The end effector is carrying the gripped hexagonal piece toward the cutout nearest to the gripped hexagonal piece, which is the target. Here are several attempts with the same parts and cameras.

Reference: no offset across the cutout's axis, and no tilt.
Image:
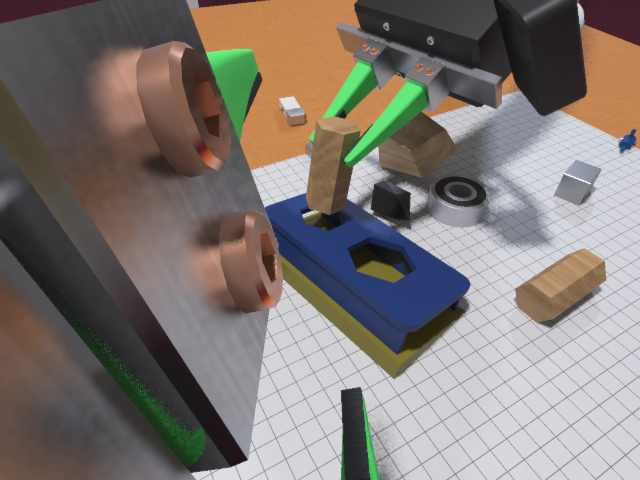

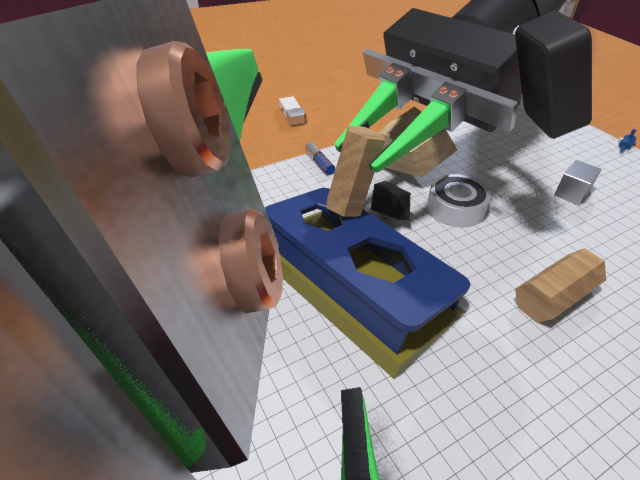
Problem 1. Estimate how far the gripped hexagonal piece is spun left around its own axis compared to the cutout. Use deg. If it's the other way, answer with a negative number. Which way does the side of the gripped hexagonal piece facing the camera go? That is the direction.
+15
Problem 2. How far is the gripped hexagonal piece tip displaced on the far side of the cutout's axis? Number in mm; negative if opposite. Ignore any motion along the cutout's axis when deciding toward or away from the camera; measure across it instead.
+12.1
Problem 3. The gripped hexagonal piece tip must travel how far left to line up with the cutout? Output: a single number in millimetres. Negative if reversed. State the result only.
+13.0
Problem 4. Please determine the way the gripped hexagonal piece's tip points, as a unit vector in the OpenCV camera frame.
[-0.24, 0.84, 0.48]
